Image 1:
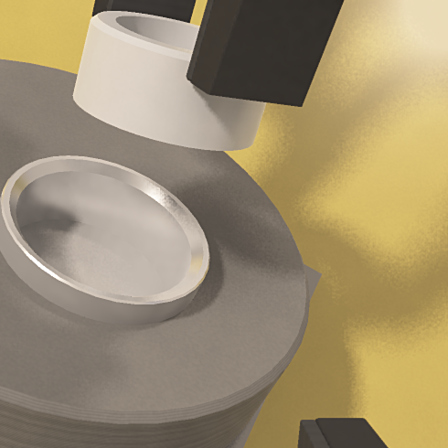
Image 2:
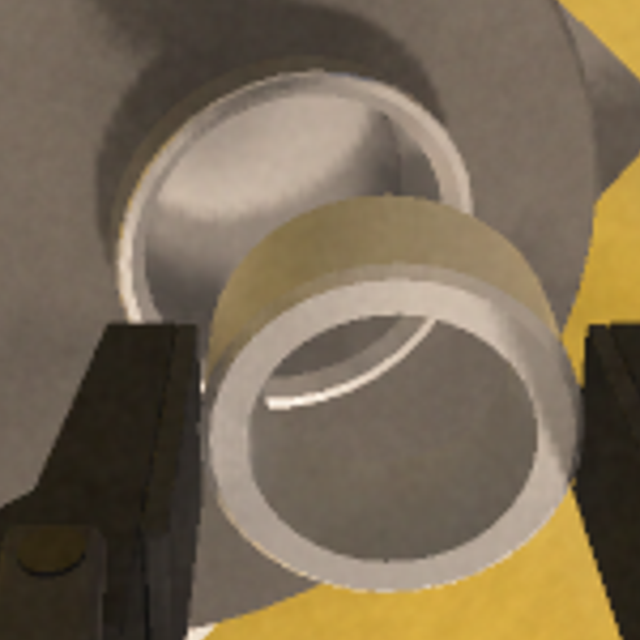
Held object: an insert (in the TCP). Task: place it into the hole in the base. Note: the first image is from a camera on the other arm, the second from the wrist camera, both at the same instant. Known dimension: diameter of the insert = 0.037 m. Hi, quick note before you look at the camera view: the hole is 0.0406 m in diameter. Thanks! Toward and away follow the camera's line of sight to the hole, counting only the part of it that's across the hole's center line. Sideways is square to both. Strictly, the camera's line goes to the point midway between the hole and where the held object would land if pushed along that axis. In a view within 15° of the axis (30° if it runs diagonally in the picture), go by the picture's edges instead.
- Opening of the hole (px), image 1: (108, 222)
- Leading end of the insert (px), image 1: (163, 116)
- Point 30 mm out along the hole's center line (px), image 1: (156, 110)
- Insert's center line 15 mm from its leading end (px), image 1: (183, 42)
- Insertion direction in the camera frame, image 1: [-0.28, 0.72, 0.63]
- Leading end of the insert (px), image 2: (381, 352)
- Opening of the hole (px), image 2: (302, 248)
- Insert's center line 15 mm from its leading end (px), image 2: (391, 435)
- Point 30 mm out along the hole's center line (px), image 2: (383, 373)
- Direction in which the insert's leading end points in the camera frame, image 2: [0.00, -0.33, 0.95]
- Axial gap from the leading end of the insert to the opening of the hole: 28.9 mm
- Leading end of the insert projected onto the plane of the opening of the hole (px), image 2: (303, 235)
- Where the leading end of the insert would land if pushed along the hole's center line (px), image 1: (115, 223)
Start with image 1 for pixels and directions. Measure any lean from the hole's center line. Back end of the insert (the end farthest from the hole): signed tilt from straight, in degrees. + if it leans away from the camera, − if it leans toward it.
15°
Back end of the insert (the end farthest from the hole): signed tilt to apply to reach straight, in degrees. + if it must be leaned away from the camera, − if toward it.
-15°
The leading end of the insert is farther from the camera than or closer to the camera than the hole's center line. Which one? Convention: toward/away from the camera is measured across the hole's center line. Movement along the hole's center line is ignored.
Farther
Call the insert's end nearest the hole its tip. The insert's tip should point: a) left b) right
a
